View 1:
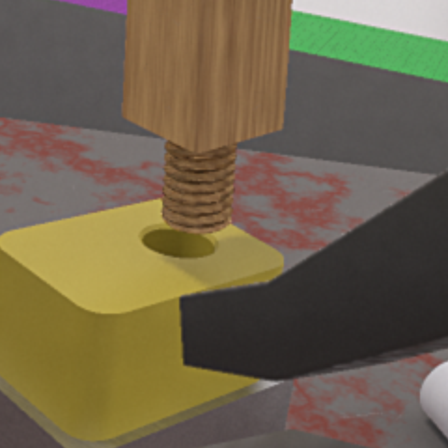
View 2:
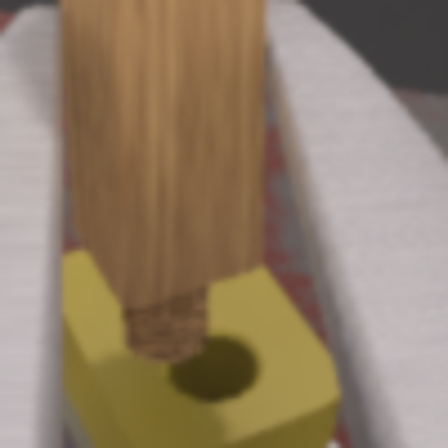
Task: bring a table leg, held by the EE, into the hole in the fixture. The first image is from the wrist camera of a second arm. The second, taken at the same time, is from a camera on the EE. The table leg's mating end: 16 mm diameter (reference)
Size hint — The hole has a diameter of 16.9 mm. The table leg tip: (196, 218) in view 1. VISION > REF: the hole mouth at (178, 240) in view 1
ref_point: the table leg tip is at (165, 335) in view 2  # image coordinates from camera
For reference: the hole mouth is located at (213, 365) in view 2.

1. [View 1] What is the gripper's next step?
Swing the table leg's rear end 4° to the right and 3° away from the viewer, pivoting on its tip. Shift the table leg 3 mm to the left and 8 mm away from the viewer. Then push it straight in.
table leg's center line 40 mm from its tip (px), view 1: (207, 45)
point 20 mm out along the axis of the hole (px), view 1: (190, 159)
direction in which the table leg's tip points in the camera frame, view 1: [-0.06, 0.91, 0.40]
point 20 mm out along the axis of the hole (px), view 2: (217, 298)
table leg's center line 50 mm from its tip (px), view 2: (162, 119)
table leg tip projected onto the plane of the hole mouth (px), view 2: (165, 365)
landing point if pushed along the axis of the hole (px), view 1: (190, 257)
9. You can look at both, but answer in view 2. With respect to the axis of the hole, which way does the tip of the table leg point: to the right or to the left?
right
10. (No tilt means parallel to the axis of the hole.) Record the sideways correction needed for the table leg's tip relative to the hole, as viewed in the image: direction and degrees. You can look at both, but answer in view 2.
Left, 2°
